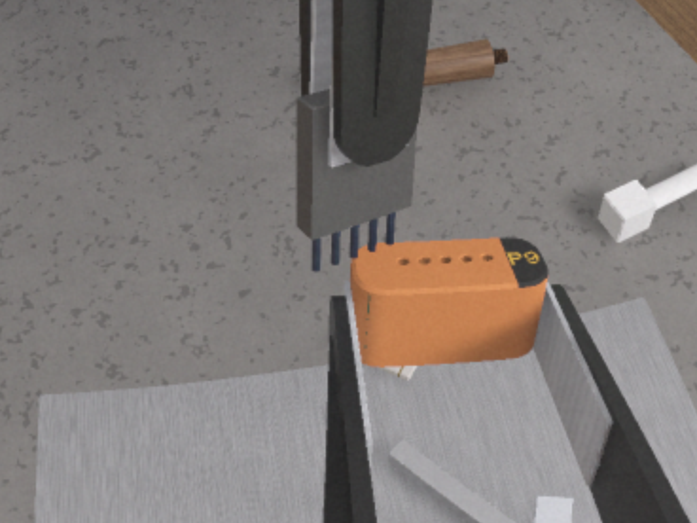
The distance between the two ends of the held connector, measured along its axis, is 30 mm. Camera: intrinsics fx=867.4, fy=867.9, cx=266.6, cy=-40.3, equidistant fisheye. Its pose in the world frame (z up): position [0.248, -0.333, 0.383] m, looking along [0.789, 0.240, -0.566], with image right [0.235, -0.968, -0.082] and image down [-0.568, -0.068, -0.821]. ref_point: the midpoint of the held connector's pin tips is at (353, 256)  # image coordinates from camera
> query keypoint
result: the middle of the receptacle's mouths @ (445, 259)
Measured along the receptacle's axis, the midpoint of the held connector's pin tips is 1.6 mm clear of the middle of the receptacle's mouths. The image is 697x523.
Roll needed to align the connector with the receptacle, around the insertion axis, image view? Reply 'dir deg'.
cw 28

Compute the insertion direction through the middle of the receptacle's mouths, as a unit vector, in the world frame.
[-0.33, 0.00, -0.94]

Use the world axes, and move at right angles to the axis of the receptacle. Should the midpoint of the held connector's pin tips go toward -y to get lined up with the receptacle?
yes

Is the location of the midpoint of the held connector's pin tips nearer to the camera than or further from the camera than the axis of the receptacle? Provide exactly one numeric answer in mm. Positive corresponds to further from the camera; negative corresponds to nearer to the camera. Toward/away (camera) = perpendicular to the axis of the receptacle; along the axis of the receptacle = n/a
-3.3

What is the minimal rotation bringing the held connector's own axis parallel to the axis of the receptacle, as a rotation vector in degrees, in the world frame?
[1, 1, 0]

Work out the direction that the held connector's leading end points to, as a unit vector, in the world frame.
[-0.32, -0.01, -0.95]

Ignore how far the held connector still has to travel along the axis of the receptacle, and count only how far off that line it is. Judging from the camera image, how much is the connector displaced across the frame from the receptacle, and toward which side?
14.8 mm toward the left

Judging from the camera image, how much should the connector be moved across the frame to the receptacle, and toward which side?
14.8 mm toward the right
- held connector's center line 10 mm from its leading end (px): (355, 204)
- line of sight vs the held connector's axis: 54°
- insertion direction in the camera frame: [0.00, 0.96, 0.27]
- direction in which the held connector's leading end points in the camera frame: [0.01, 0.96, 0.28]
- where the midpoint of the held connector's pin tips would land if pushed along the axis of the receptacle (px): (353, 264)
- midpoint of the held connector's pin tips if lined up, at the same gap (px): (446, 251)
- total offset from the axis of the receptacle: 15.2 mm
